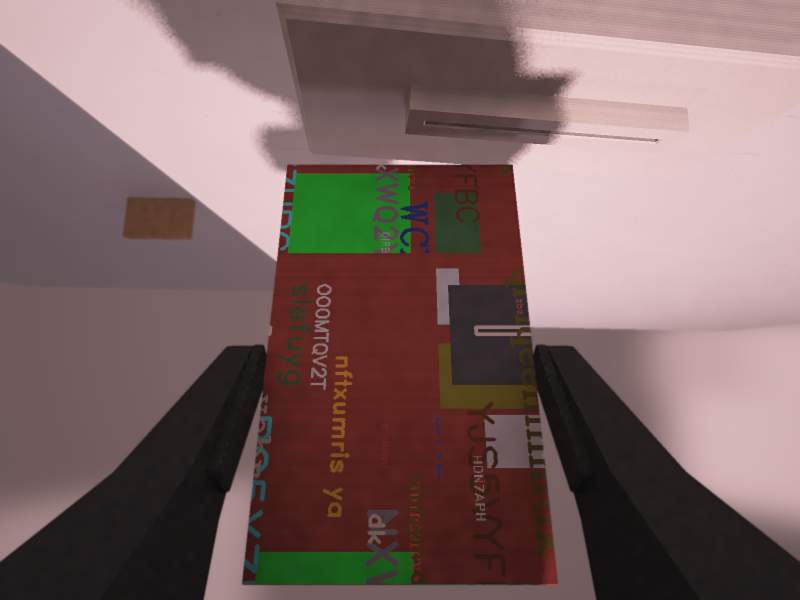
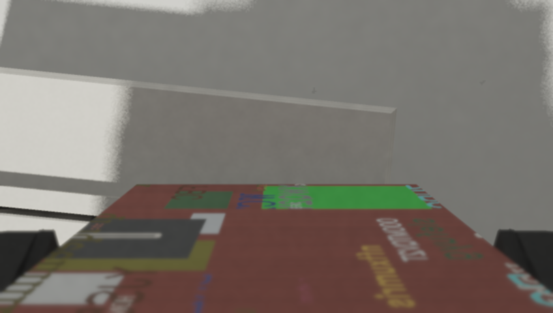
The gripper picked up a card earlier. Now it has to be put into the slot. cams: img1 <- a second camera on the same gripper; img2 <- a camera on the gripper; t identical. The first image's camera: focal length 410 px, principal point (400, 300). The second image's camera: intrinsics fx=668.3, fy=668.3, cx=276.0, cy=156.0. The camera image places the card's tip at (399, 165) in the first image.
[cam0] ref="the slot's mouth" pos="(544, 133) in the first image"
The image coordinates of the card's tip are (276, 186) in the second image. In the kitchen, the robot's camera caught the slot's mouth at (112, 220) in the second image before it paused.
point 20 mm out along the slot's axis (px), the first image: (547, 217)
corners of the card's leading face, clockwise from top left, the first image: (293, 164), (506, 164), (506, 166), (293, 166)
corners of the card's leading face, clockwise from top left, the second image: (144, 183), (408, 183), (408, 188), (144, 188)
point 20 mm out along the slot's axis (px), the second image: (86, 225)
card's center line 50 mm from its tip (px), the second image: (276, 257)
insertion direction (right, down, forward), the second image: [-0.02, 0.05, 1.00]
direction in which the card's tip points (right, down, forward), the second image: [0.00, -0.13, 0.99]
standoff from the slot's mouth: 0.5 cm
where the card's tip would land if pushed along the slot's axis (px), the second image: (275, 186)
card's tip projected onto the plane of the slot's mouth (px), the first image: (400, 146)

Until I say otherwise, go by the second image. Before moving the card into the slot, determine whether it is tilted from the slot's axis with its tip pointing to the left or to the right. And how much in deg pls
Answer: right, 1 degree

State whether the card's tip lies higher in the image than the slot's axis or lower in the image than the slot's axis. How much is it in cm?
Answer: higher, 0.7 cm

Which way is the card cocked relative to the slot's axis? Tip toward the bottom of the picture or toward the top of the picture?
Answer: up

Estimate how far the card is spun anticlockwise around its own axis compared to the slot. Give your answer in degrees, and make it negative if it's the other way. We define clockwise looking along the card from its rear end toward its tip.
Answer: +6

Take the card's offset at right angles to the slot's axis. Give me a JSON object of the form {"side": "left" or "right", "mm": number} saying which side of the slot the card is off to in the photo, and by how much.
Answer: {"side": "right", "mm": 33}

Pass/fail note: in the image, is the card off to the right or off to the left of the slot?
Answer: Off to the right

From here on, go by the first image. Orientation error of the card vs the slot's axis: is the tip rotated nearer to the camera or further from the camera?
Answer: further
